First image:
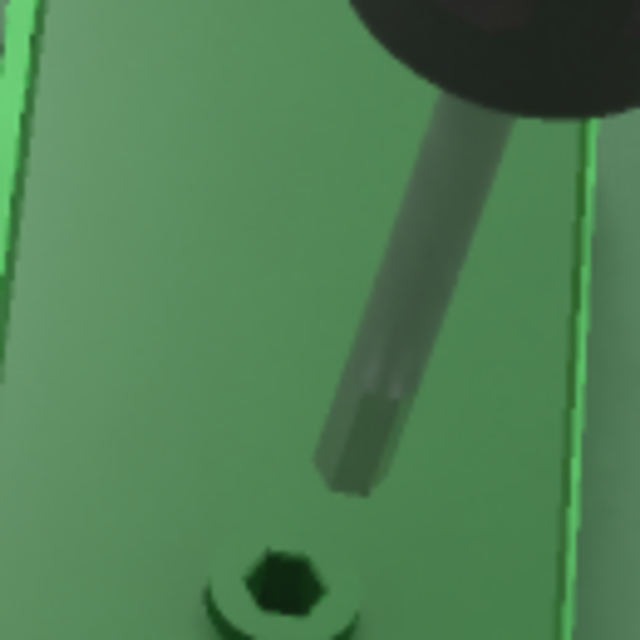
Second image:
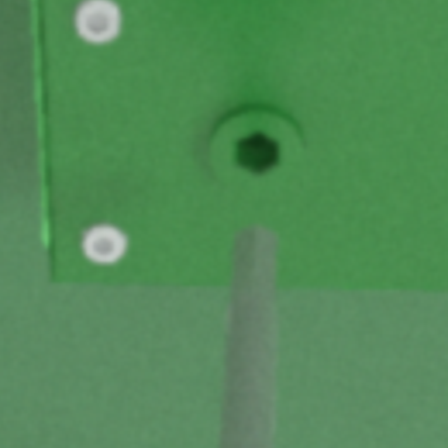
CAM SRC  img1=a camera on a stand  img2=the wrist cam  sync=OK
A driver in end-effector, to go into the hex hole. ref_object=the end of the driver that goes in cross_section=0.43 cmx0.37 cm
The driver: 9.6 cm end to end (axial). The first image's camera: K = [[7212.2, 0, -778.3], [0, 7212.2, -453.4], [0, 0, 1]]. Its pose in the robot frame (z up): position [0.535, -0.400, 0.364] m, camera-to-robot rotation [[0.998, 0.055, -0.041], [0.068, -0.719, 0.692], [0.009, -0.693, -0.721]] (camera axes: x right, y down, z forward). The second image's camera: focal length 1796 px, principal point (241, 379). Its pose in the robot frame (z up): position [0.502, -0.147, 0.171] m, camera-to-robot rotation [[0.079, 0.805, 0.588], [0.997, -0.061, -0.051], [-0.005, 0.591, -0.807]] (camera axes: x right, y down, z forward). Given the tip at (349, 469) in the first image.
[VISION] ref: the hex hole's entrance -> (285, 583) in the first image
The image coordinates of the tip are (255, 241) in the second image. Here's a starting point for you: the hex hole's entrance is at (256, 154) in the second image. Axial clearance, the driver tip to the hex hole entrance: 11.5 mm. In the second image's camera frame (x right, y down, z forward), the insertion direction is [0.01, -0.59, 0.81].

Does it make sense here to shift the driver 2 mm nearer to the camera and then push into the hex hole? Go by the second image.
Not yet. Swing the driver's back end 5° nearer to the camera, pivoting on its tip. Then make that move, and guide it straight in.
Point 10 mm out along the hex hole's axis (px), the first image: (305, 479)
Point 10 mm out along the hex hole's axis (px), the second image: (257, 210)
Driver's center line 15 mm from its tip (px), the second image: (250, 351)
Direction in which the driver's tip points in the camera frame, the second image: [0.03, -0.65, 0.76]
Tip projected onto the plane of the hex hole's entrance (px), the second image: (255, 175)
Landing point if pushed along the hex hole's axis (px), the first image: (324, 590)
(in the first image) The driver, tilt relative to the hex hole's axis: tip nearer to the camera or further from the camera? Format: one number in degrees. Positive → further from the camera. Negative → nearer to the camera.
1
